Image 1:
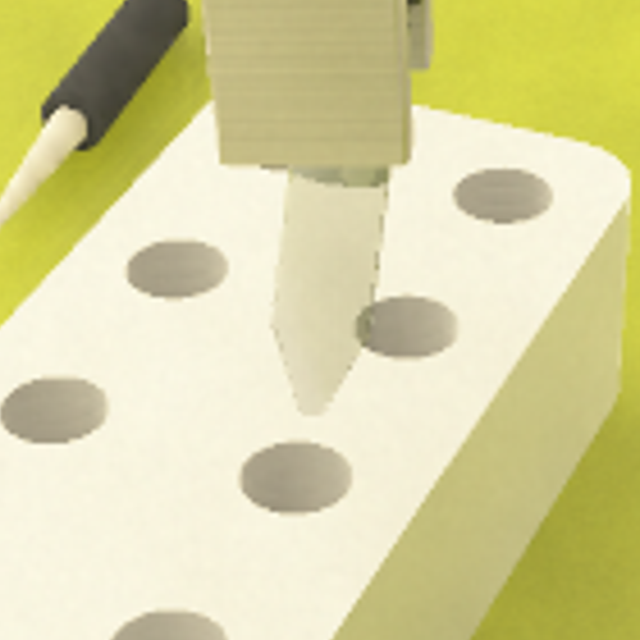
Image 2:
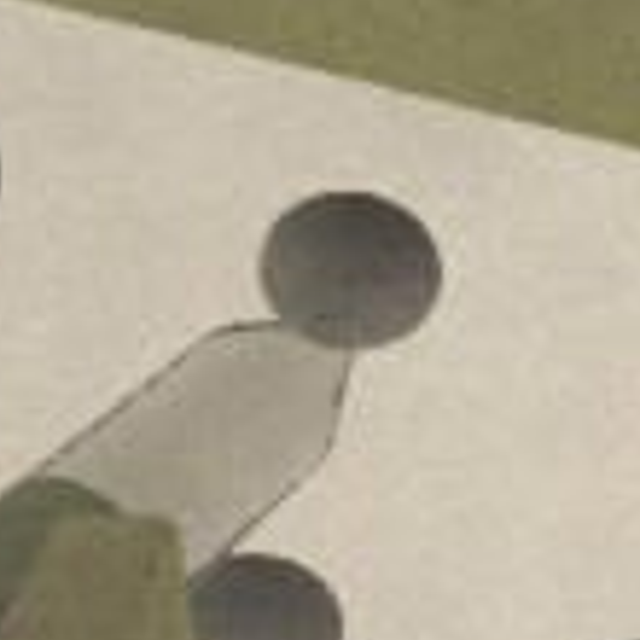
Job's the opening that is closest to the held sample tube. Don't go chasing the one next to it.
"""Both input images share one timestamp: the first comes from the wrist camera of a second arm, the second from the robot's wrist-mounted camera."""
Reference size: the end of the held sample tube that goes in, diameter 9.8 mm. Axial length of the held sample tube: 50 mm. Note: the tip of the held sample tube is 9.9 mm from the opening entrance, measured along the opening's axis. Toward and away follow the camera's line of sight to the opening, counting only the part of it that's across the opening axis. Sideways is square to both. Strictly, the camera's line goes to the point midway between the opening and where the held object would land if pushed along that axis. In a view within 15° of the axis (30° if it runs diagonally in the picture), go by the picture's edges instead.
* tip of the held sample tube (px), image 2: (341, 331)
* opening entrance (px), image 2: (350, 272)
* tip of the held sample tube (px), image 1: (310, 412)
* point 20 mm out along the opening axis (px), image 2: (273, 466)
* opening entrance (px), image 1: (296, 477)
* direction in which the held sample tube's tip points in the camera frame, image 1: [-0.11, 0.93, 0.34]

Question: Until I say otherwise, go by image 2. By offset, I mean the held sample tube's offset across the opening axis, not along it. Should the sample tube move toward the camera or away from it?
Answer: away

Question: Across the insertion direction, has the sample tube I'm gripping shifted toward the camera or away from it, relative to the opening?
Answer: It has shifted toward the camera.

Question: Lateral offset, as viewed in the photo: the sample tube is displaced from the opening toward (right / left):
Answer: Right
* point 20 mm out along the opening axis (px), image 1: (290, 319)
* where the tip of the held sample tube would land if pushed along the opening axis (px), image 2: (375, 244)

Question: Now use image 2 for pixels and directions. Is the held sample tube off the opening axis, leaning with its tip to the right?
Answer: yes

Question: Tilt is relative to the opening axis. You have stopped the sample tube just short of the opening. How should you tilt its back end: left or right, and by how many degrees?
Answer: Right, 19°
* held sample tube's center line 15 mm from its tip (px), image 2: (189, 463)
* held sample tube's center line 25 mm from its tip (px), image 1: (339, 170)
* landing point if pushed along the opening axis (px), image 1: (312, 489)
